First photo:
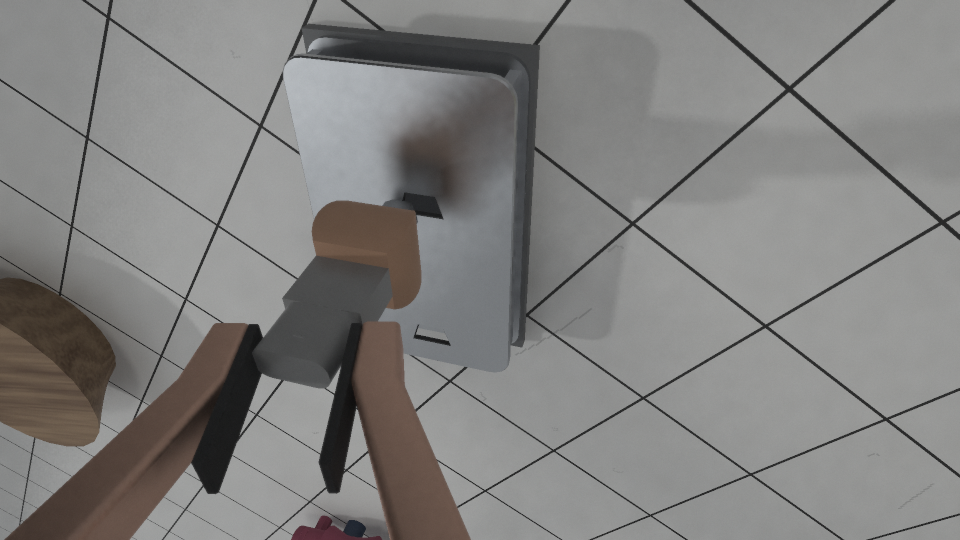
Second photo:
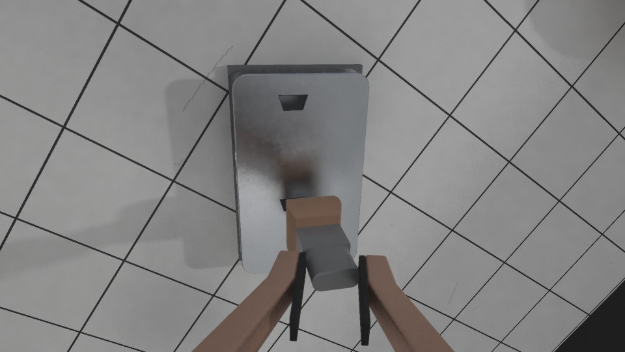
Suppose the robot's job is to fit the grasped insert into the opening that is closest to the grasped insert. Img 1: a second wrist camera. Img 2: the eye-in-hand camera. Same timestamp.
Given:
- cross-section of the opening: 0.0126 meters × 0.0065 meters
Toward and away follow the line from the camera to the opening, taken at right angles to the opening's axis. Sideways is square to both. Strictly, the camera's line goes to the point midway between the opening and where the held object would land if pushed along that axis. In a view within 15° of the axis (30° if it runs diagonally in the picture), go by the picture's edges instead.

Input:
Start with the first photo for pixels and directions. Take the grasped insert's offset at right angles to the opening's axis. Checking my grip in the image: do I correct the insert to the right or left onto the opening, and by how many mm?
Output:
Right, 4.0 mm

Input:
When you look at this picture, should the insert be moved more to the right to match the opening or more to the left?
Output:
right

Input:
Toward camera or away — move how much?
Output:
3.8 mm toward the camera.

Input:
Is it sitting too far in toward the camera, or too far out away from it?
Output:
Too far out away from it

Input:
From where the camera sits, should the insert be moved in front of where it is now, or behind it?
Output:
in front
